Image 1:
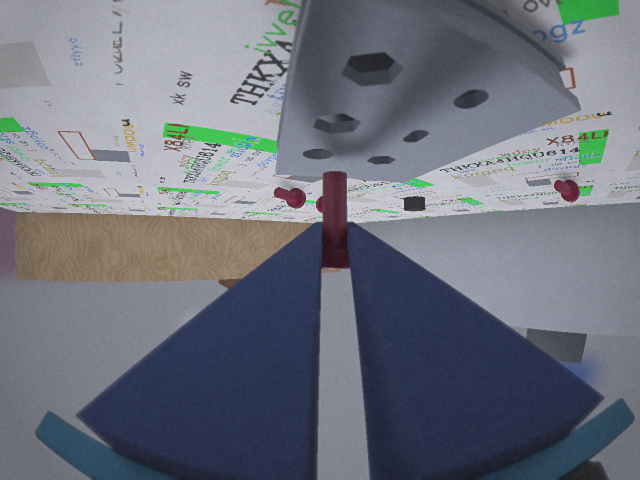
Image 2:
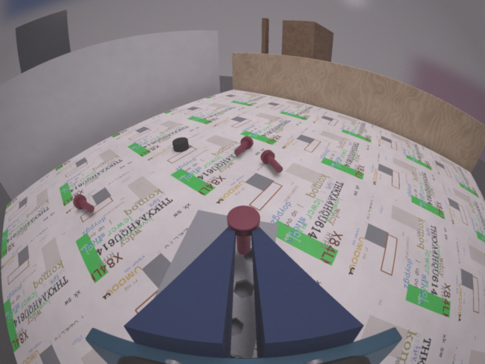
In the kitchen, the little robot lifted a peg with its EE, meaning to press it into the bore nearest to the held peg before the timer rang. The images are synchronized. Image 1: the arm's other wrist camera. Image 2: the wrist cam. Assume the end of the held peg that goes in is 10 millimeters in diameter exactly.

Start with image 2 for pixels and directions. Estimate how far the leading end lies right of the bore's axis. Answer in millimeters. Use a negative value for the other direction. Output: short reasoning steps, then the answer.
Leading end at (243, 249), bore at (252, 254)
Gap along the axis ≈ 8.5 mm
Pushed straight in, it lands at (243, 254)
Its miss has a component of 8.6 px left
Scale that way ≈ 1.27 px/mm
Offset = 8.6 / 1.27 = 6.8 mm
So: -6.8

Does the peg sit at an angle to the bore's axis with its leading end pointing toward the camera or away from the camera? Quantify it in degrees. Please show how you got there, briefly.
If it were straight, the peg would be seen about 32° from end-on
It's seen about 32° from end-on
Its tail end leans 32 - 32 = 0°
So: 0°

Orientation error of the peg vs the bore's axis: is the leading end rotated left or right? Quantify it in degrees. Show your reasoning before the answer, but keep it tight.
Leading end at (243, 249)
30 mm back along its center line: (243, 224)
If it were straight, that would be at (243, 224)
The difference has a component of 0.0 px right
At about 1.56 px/mm, that's 0.0 / 1.56 = 0.0 mm
Its tail end leans asin(0.0 / 30) = 0° that way
So: 0°
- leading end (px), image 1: (334, 174)
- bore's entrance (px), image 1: (318, 154)
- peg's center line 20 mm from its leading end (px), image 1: (334, 222)
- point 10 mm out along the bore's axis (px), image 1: (318, 177)
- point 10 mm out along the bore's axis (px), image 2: (252, 248)
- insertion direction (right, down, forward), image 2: [0.01, 0.78, 0.63]
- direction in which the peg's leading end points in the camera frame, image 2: [0.01, 0.78, 0.63]
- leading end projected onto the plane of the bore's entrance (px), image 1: (334, 154)

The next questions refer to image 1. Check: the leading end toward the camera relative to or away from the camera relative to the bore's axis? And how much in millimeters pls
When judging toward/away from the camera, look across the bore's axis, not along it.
0.3 mm away
